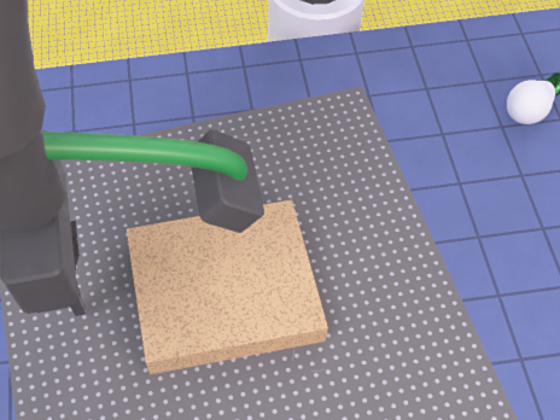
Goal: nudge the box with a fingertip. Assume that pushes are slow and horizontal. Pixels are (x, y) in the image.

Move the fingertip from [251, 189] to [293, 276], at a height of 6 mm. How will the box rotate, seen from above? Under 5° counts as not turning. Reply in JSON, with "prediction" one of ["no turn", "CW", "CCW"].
{"prediction": "CW"}
